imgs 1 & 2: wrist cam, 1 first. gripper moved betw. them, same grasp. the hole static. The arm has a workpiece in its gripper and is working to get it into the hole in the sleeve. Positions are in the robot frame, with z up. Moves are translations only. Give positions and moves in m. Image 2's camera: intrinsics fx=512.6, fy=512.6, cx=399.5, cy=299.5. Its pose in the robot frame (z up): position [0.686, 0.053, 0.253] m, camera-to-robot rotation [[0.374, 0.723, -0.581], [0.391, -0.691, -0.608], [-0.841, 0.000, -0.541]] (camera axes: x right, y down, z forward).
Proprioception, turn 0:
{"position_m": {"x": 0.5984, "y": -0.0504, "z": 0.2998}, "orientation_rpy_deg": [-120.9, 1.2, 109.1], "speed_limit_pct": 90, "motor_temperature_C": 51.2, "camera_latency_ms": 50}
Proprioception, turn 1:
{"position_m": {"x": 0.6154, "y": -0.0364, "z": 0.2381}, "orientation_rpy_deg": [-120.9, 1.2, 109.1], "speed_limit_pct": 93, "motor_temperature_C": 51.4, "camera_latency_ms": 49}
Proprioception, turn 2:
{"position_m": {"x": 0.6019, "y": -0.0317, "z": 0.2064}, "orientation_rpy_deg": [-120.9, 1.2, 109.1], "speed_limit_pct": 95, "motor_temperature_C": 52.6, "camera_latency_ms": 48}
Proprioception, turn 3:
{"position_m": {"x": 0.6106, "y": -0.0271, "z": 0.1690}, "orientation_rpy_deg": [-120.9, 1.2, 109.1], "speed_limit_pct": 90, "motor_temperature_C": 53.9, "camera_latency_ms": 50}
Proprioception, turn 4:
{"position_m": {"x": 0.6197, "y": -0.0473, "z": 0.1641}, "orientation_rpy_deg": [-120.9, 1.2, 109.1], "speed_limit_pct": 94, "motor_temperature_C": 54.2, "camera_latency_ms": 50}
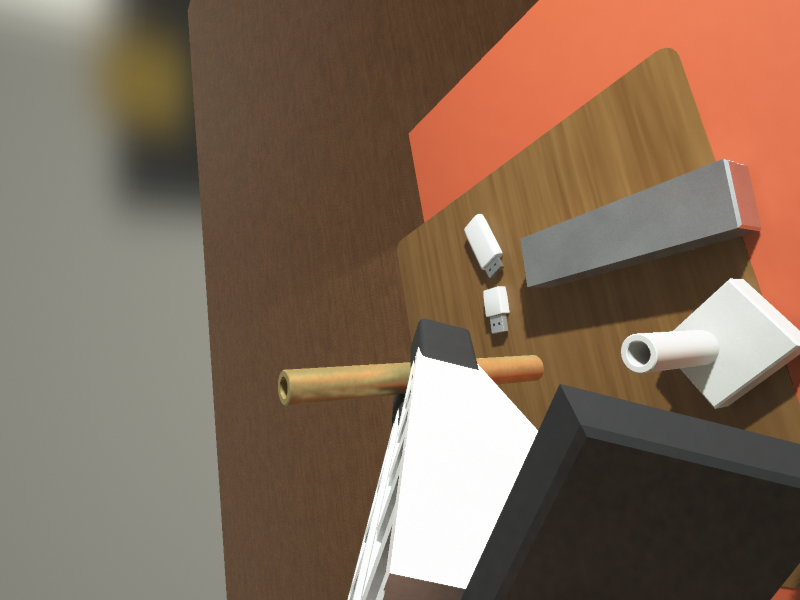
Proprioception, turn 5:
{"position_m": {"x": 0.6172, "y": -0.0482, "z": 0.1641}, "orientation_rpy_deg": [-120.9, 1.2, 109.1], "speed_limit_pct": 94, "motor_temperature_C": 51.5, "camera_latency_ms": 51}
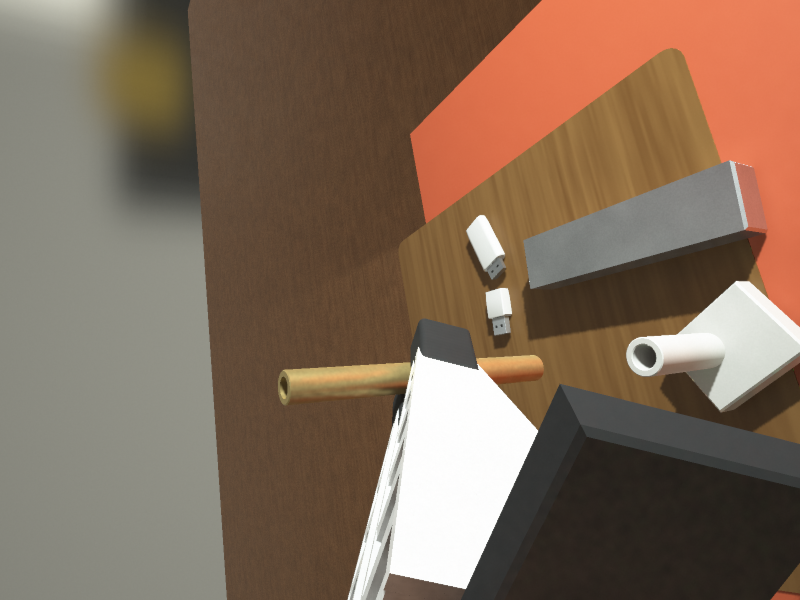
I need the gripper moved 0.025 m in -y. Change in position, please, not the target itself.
{"x": 0.0000, "y": -0.0250, "z": 0.0000}
